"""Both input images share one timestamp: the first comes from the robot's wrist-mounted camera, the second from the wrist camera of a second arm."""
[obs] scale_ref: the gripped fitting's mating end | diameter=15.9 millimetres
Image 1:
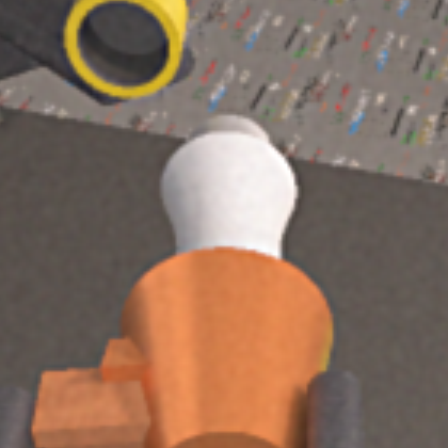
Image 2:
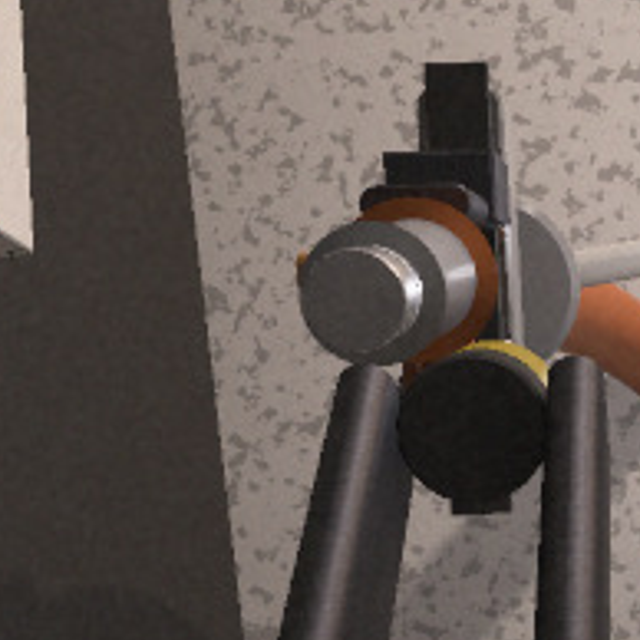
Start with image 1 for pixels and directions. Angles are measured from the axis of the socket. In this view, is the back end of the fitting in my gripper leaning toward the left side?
No
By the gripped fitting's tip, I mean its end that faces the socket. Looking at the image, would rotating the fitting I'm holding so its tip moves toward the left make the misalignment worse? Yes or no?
Yes
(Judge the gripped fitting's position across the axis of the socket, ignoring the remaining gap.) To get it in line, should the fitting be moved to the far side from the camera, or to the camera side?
To the camera side, 15.0 mm.
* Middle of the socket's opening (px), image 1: (123, 44)
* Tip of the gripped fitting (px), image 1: (229, 151)
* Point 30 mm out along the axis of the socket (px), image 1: (102, 125)
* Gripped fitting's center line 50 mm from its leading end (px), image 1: (227, 315)
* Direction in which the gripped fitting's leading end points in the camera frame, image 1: [-0.09, -0.67, 0.74]
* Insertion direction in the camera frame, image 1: [-0.06, -0.65, 0.75]
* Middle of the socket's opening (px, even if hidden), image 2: (495, 407)
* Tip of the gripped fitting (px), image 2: (354, 301)
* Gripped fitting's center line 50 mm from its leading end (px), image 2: (410, 282)
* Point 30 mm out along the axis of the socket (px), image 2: (516, 385)
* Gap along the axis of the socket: 2.3 mm
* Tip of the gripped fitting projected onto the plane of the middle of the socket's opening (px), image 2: (350, 301)
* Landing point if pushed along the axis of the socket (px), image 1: (229, 145)
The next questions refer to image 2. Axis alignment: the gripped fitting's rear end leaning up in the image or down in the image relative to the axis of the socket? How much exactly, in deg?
Up, 2.0°
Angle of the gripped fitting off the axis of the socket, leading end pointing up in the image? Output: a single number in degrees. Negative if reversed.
-2.0
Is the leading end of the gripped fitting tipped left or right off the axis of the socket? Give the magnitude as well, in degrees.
Right, 1.3°
